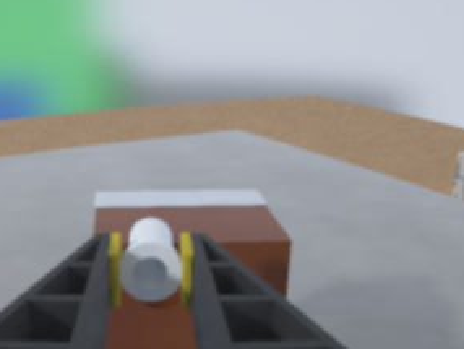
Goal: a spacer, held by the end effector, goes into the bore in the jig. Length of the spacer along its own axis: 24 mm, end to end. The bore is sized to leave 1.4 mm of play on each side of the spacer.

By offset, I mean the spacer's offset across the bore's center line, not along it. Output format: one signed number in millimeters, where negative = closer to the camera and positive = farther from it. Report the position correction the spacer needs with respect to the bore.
16.6
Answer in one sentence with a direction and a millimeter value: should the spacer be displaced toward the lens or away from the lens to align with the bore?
It should be displaced 16.6 mm away from the lens.
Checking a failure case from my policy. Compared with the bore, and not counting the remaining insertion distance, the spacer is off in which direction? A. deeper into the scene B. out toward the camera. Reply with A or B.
B
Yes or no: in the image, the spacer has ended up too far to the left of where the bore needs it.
Yes
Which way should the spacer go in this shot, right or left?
It should go right.
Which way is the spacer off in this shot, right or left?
It's off to the left.
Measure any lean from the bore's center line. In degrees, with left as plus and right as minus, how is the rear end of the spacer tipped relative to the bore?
+3°
